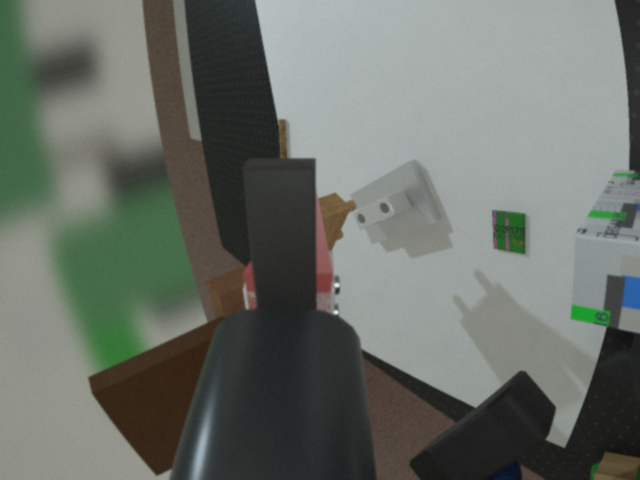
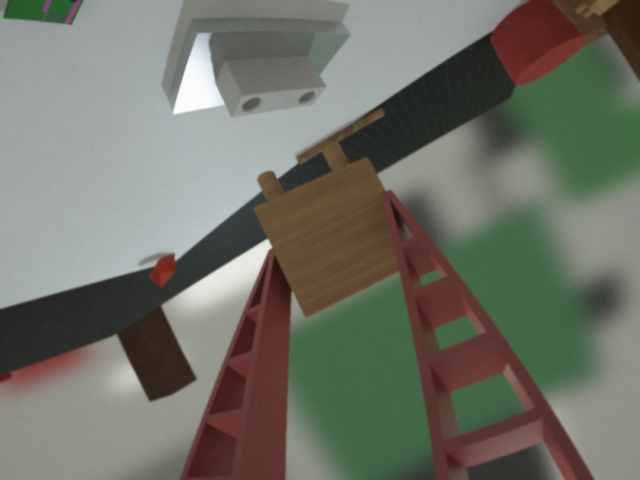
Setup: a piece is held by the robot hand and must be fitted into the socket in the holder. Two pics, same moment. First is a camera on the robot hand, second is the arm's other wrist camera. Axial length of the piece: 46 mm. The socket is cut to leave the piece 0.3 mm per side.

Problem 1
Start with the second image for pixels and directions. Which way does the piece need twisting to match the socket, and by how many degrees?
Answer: Clockwise, 29°
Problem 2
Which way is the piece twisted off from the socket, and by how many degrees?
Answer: Counterclockwise, 29°
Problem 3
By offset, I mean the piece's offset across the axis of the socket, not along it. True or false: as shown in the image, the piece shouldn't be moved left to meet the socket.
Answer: True
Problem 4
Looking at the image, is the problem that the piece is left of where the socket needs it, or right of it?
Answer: It's left of it.
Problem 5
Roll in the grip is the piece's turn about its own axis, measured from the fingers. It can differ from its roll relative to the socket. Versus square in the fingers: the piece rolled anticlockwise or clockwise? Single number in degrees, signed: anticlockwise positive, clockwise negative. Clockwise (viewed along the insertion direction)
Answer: -26
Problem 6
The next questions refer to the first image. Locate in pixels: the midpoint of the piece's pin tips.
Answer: (346, 219)
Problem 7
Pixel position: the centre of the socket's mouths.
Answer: (372, 214)
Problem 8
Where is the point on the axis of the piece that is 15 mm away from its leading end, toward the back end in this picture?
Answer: (326, 228)
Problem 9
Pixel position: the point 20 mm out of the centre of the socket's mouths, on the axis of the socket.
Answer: (347, 224)
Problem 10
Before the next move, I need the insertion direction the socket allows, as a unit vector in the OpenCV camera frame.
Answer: [0.78, -0.34, 0.53]
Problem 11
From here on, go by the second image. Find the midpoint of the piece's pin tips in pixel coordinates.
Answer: (297, 159)
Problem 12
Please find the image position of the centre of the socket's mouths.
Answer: (281, 100)
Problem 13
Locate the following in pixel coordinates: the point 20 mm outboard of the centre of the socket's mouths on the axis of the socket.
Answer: (307, 148)
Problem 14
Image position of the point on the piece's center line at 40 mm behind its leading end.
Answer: (353, 272)
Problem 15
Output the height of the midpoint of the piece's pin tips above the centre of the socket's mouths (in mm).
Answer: 21.9 mm
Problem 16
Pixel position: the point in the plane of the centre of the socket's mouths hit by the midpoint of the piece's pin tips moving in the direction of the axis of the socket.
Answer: (269, 106)
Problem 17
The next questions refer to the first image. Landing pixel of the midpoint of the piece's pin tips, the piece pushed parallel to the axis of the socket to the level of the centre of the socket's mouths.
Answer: (373, 208)
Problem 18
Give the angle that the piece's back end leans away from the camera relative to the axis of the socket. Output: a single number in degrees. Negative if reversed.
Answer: -1
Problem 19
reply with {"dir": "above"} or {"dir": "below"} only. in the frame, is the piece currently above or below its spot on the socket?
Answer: {"dir": "above"}
